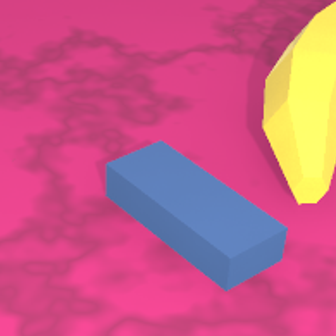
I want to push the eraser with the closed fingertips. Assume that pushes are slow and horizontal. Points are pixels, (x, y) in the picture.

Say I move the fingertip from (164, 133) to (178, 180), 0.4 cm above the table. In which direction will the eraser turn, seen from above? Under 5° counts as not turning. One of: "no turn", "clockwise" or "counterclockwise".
counterclockwise
